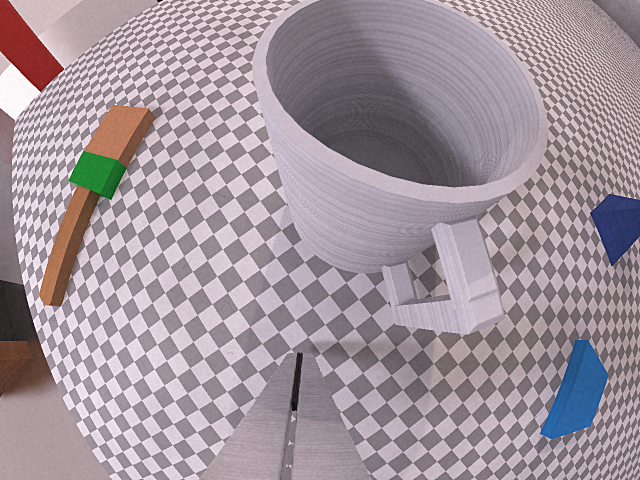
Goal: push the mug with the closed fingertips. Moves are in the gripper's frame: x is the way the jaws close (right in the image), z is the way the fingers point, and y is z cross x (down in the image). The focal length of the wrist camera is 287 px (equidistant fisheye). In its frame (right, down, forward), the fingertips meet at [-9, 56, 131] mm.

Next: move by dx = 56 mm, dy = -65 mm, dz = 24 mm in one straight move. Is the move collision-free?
No

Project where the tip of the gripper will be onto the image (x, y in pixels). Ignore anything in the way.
[405, 216]

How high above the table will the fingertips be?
12 mm

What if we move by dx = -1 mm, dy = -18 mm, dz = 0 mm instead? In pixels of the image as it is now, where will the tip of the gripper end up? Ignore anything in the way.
[295, 323]

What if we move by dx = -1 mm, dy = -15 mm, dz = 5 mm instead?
[296, 324]
